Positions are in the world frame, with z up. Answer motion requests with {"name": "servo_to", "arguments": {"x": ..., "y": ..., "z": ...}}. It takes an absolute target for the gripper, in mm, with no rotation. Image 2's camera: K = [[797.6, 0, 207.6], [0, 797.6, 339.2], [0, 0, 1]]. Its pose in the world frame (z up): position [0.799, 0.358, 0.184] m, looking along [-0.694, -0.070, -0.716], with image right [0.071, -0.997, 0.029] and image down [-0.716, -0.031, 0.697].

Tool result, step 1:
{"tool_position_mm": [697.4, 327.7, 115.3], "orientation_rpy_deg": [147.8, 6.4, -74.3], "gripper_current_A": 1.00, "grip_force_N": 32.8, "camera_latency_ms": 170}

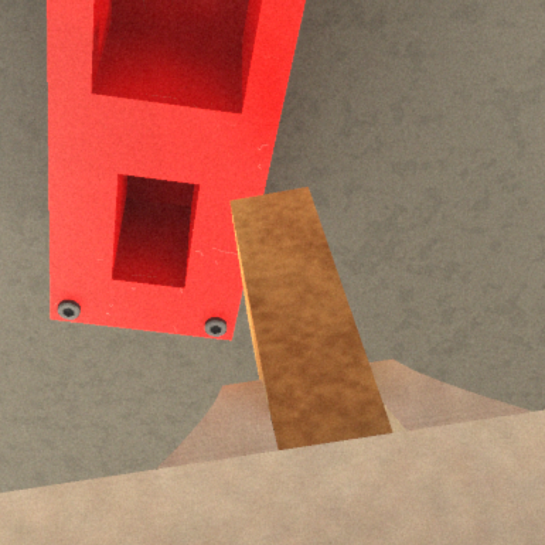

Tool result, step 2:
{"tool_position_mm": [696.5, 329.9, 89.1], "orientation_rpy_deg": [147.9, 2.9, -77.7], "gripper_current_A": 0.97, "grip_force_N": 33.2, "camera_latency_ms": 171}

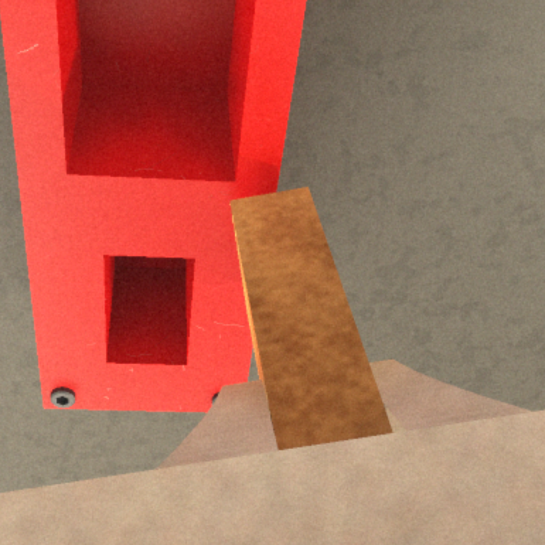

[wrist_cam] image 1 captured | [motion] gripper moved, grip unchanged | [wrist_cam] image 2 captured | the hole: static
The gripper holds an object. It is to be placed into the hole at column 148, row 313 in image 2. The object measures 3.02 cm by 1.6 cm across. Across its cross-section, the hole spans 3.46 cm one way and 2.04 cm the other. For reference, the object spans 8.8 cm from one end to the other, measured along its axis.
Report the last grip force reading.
33.2 N
